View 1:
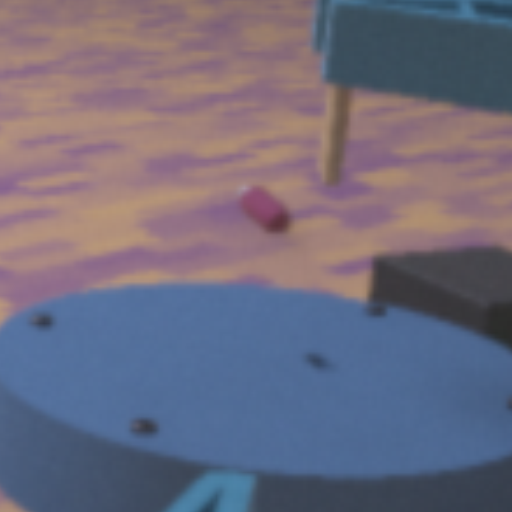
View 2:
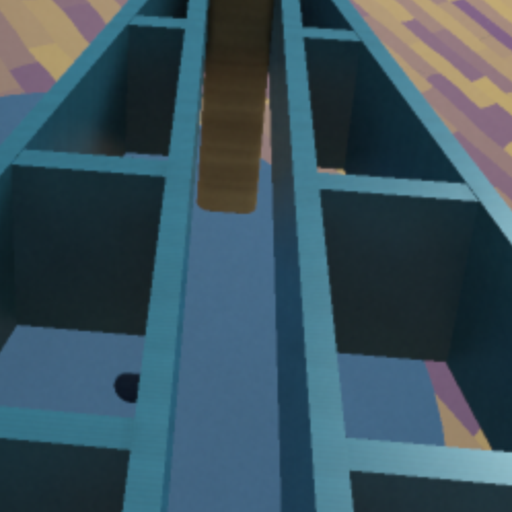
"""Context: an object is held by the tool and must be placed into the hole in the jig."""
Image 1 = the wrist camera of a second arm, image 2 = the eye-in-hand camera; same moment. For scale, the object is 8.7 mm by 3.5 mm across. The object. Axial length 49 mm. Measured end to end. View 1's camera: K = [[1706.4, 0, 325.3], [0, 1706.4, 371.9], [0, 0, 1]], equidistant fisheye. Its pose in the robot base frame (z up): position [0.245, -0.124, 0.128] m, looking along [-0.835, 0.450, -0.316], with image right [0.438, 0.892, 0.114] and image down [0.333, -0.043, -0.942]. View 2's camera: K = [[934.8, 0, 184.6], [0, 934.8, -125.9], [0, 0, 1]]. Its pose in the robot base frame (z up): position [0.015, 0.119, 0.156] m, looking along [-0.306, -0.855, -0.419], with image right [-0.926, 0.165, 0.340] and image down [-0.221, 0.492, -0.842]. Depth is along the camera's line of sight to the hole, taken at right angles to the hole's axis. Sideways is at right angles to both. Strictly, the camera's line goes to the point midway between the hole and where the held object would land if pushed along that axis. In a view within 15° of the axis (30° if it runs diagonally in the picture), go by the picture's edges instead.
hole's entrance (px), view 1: [321, 362]
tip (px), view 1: [329, 175]
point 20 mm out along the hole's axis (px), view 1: [333, 267]
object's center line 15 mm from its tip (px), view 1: [337, 108]
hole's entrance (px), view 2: [144, 388]
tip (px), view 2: [226, 205]
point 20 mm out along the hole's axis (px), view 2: [186, 307]
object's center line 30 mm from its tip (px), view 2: [239, 27]
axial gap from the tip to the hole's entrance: 38.5 mm
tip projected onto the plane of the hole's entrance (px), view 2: [141, 369]
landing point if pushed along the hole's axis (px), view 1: [307, 363]
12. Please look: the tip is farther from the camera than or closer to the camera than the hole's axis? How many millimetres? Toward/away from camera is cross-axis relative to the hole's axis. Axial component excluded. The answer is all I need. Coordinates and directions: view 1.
closer, 1.5 mm
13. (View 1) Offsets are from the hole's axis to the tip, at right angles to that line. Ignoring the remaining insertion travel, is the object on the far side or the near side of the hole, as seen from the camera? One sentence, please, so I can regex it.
It is on the near side.
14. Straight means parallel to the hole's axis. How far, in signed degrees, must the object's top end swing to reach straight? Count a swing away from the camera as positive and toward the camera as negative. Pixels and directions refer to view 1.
+18°
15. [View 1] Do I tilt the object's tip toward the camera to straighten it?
Yes.
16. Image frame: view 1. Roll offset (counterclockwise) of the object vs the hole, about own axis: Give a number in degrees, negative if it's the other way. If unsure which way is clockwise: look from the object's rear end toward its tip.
-15
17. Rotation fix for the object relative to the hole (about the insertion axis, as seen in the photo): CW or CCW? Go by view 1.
CCW
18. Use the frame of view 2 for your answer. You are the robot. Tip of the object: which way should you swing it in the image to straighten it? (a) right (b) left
b
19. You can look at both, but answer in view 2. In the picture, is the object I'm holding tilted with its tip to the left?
No
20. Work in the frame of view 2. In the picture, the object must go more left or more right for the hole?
More right
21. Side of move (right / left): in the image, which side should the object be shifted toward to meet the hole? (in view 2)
Right
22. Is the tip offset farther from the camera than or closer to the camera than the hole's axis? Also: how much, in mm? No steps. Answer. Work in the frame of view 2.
farther, 2.8 mm
